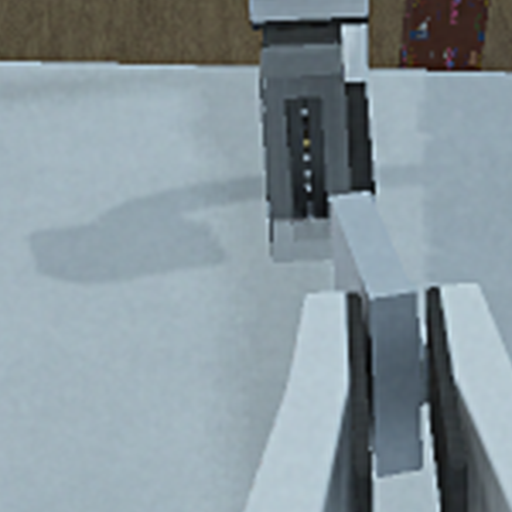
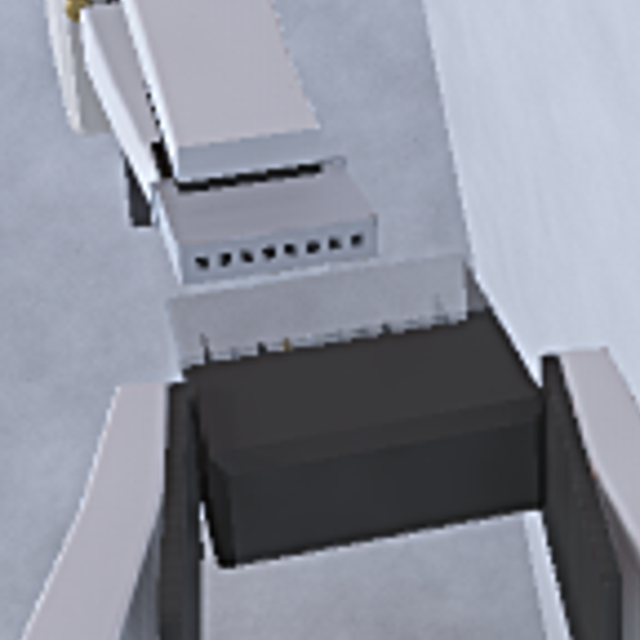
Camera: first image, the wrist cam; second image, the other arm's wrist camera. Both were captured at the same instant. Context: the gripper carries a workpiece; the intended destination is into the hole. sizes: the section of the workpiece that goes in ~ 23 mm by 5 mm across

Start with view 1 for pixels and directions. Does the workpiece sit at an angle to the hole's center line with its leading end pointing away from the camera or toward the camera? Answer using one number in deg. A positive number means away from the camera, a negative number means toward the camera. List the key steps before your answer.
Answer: Leading end at (352, 271)
20 mm back along its center line: (387, 361)
If it were straight, that would be at (358, 363)
The difference has a component of 1.7 px away from the camera
At about 7.27 px/mm, that's 1.7 / 7.27 = 0.2 mm
Its tail end leans asin(0.2 / 20) = 1° that way, so its leading end points toward the camera
=> -1
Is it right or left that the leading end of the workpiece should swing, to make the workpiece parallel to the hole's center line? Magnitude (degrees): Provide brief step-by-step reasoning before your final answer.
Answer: Leading end at (352, 271)
20 mm back along its center line: (387, 361)
If it were straight, that would be at (358, 363)
The difference has a component of 29.6 px right
At about 8.63 px/mm, that's 29.6 / 8.63 = 3.4 mm
Its tail end leans asin(3.4 / 20) = 10° that way, so its leading end points left
=> Right, 10°
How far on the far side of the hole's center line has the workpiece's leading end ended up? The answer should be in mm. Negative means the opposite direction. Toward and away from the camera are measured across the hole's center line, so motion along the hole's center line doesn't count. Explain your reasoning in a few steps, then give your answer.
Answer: View 1: leading end at (352, 271), hole at (307, 170)
View 2: leading end at (280, 251), hole at (320, 328)
Let g be the gap along the axis, d the offset away from view 1's camera, and s the offset to the right in view 1
s ≈ 5.7 mm
In view 1 it looks 12.9 mm out along the axis: 0.47 g + 0.88 d - 0.02 s = 12.9
In view 2 it looks 9.6 mm out along the axis: 0.54 g - 0.22 d - 0.81 s = 9.6
Solving: g = 26.6 mm, d = 0.6 mm
=> 0.6
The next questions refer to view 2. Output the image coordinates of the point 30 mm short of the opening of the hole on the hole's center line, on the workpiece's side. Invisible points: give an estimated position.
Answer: (265, 194)
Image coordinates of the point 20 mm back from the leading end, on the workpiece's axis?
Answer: (254, 200)
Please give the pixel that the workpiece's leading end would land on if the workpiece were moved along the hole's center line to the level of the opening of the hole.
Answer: (330, 376)
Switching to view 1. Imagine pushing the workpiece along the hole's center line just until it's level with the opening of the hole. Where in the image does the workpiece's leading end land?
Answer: (347, 172)
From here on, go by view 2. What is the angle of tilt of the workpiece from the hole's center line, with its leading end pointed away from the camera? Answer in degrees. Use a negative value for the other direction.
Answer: -10
